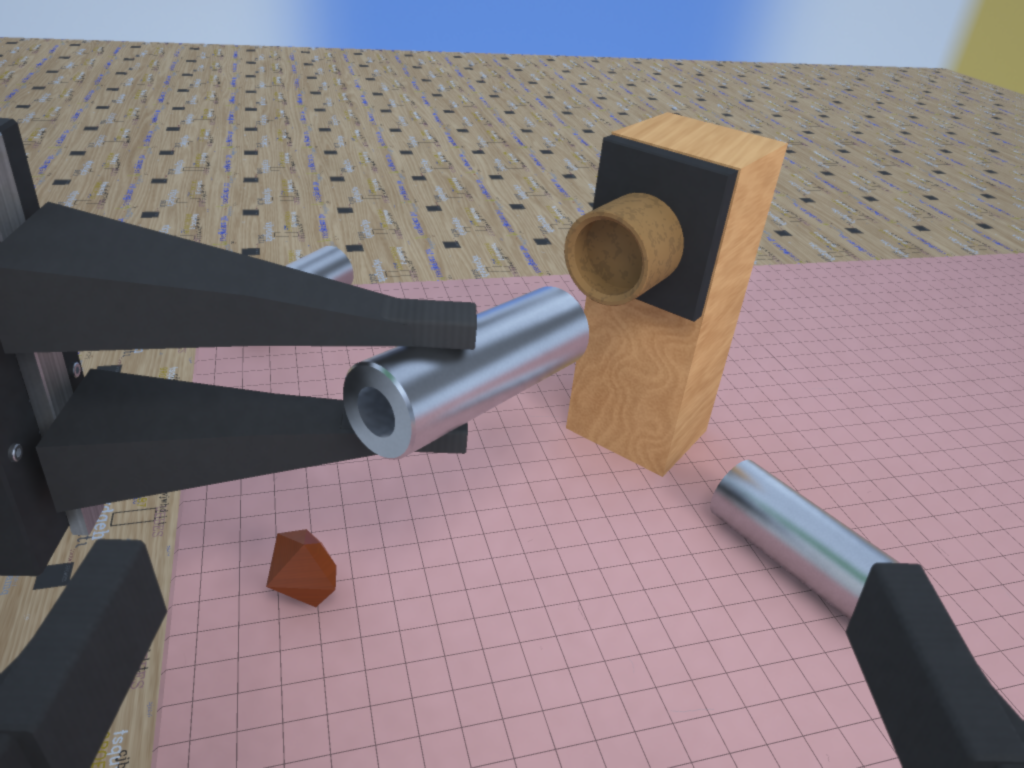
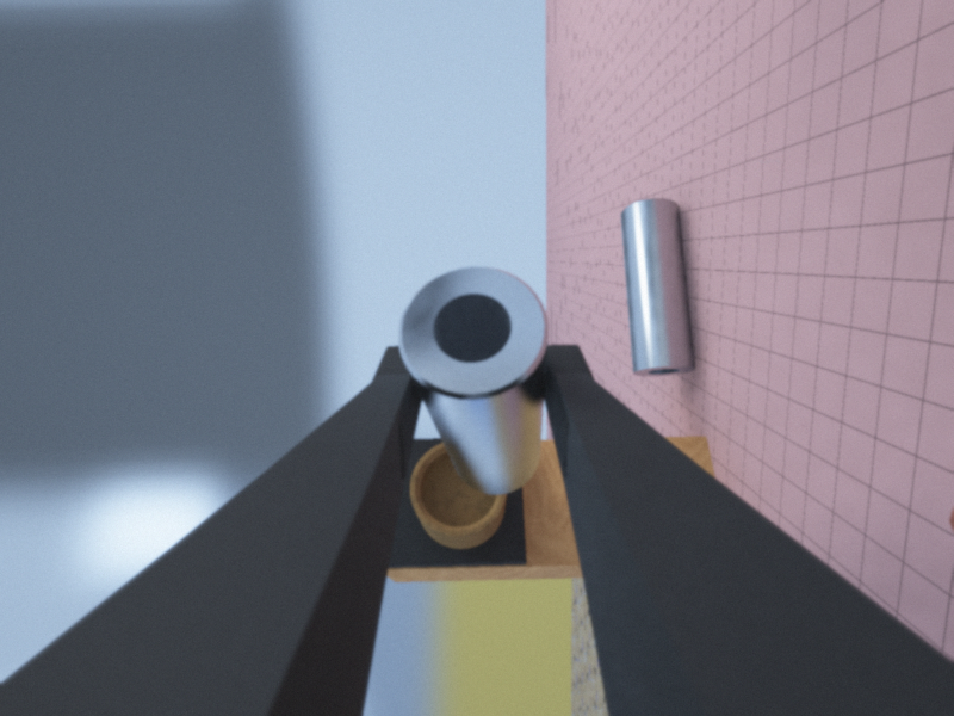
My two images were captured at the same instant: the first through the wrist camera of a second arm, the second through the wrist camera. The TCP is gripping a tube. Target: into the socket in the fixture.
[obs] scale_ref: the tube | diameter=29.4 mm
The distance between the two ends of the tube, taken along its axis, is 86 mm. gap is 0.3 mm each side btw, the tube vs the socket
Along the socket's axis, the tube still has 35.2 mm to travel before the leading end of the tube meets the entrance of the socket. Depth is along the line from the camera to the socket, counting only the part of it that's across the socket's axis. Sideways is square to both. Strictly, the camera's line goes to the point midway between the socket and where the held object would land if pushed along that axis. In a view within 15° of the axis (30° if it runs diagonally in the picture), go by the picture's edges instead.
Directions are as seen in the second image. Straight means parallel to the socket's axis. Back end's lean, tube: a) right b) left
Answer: b
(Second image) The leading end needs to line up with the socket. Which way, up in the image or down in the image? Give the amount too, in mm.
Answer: 2.9 mm down
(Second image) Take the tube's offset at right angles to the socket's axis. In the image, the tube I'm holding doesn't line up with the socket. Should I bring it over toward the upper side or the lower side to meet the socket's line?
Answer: lower
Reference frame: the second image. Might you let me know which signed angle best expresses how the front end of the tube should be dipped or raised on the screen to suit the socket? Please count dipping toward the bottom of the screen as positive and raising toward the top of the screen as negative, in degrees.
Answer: +2°
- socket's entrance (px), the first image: (604, 259)
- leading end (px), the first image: (554, 326)
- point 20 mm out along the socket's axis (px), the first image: (576, 276)
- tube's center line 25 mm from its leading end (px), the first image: (511, 347)
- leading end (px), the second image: (495, 450)
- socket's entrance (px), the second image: (458, 486)
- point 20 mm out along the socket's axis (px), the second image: (456, 471)
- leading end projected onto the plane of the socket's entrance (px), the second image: (494, 478)
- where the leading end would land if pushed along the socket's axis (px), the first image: (605, 294)
